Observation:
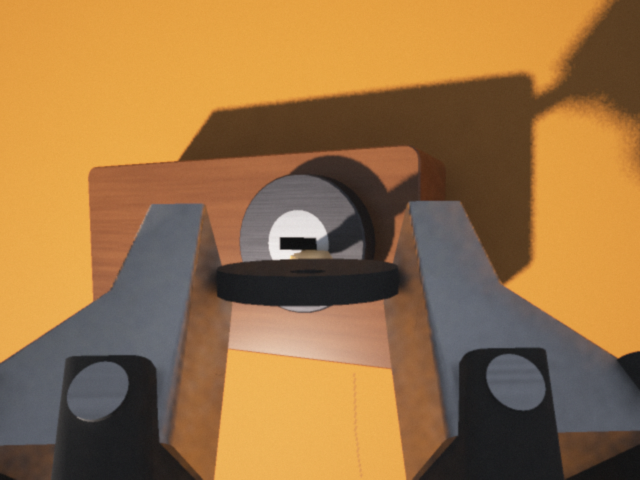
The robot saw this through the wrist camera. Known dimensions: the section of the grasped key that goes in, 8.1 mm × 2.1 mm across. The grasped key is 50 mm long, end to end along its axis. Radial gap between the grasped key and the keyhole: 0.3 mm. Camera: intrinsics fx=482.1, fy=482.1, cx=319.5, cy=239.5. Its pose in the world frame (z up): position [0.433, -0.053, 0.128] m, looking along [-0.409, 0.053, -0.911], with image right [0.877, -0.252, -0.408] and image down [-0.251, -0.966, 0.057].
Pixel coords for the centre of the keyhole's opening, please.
[297, 243]
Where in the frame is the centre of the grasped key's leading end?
[307, 255]
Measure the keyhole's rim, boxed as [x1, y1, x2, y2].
[279, 237, 316, 250]
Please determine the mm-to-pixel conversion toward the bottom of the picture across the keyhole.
4.7
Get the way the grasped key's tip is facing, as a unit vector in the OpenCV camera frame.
[-0.03, -0.04, 1.00]
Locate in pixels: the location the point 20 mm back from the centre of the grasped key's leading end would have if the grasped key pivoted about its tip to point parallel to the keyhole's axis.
[256, 265]
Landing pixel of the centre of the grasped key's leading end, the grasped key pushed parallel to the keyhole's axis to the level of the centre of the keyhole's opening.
[311, 254]
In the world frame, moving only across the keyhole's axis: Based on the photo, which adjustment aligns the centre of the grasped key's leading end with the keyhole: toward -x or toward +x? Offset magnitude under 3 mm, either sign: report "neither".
neither
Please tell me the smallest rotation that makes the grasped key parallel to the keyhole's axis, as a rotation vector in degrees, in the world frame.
[-6, -25, 0]
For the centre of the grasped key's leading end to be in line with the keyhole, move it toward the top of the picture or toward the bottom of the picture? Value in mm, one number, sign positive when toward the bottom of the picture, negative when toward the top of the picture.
-2.7
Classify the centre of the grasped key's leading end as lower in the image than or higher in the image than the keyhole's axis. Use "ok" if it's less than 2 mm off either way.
lower
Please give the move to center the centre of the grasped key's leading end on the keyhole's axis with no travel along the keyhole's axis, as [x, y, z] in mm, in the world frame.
[-2.4, 3.0, 0.0]
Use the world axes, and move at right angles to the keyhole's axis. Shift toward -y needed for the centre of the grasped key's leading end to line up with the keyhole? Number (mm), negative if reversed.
-3.0
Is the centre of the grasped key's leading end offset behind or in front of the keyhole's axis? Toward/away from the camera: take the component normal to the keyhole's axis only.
in front
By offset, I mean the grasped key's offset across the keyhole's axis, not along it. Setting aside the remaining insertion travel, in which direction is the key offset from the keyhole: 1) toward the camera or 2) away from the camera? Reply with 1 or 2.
1
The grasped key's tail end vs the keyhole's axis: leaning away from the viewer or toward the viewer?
toward
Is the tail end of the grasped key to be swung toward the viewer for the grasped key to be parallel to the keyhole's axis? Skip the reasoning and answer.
no
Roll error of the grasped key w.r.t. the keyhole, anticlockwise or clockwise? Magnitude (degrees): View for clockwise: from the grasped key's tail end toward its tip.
0 deg
